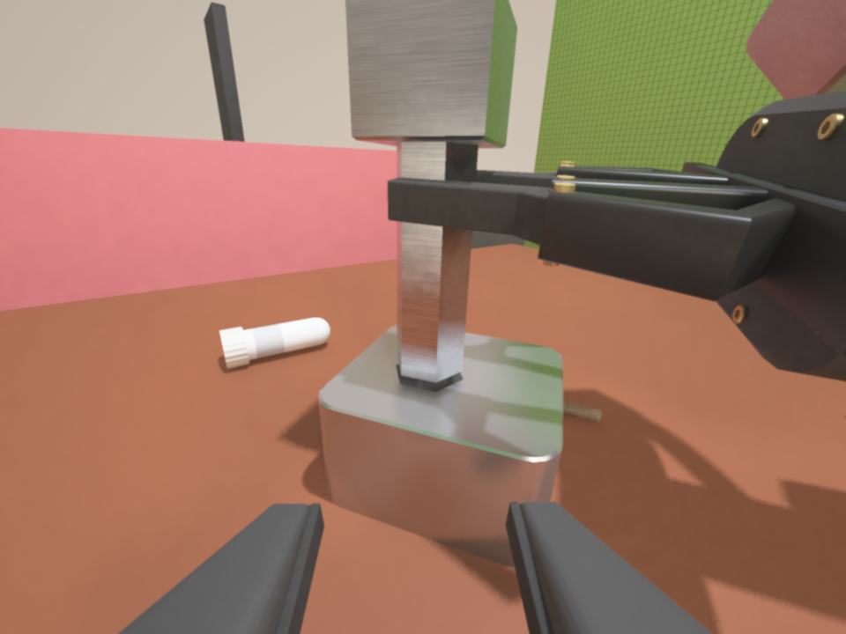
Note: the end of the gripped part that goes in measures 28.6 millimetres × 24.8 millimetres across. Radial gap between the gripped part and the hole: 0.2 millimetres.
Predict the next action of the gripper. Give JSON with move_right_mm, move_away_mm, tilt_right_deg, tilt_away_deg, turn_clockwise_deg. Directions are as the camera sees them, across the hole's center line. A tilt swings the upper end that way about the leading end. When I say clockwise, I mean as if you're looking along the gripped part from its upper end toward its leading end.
{"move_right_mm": 0.0, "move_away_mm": -0.1, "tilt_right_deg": 0, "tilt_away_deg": 0, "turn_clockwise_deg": 0}
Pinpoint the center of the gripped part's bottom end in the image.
(428, 365)
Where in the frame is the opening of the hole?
(428, 371)
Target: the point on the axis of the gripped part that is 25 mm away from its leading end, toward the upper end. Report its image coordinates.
(430, 309)
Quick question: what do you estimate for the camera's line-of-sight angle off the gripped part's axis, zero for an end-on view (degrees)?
60
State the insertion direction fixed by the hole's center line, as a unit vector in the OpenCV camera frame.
[-0.02, 0.93, 0.38]
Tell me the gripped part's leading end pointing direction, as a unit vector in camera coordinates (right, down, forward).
[-0.02, 0.93, 0.38]
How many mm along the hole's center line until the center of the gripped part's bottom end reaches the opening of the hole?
2.9 mm
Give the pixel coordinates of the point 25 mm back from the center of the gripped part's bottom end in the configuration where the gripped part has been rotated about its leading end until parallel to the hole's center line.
(430, 309)
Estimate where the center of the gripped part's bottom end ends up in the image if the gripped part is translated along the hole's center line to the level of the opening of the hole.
(428, 371)
